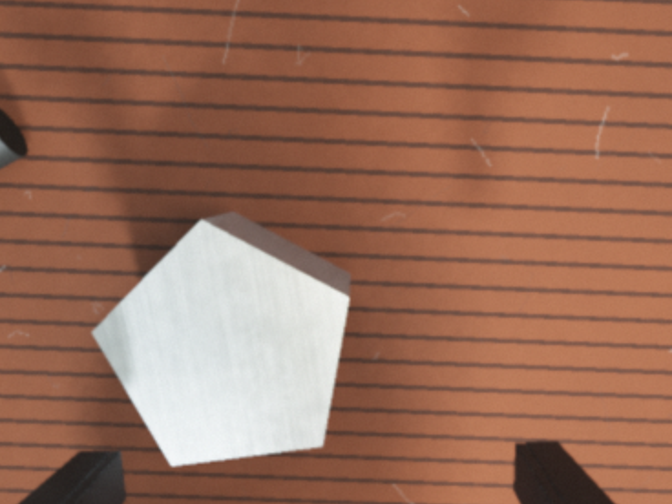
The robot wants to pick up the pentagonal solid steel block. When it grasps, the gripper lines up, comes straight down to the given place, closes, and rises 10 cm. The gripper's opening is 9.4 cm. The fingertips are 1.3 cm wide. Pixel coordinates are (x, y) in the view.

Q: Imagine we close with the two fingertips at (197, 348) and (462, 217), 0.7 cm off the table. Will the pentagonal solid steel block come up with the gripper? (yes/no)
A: no
